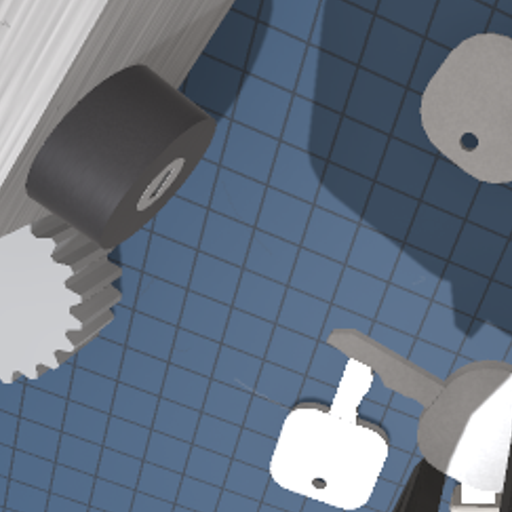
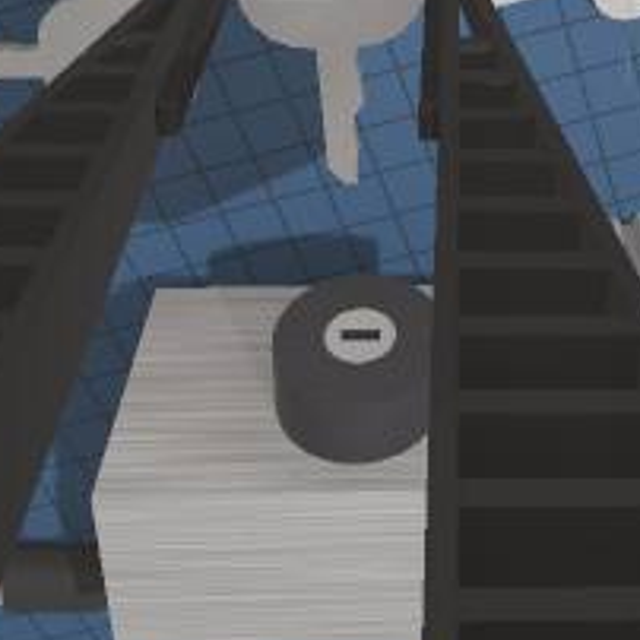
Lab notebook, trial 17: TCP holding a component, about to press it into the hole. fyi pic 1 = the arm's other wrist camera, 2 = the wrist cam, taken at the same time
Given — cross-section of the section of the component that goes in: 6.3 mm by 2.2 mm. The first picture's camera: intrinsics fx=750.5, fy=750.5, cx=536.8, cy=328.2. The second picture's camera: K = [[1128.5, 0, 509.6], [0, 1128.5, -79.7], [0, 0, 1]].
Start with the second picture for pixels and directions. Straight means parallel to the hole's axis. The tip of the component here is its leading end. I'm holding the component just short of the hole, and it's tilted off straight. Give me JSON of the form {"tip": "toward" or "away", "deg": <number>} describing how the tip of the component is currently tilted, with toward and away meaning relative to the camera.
{"tip": "toward", "deg": 6}
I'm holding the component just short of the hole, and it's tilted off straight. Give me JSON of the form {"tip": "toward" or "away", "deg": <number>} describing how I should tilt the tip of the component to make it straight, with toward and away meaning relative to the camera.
{"tip": "away", "deg": 6}
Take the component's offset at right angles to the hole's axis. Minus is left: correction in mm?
1.0 mm
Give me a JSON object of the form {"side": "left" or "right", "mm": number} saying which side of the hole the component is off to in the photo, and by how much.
{"side": "left", "mm": 1.0}
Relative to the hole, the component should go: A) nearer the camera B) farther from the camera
B
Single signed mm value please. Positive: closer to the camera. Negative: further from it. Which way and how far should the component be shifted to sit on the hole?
-8.0
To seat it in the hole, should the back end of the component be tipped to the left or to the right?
right
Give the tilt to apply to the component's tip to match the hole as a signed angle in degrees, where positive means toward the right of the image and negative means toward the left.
-4°
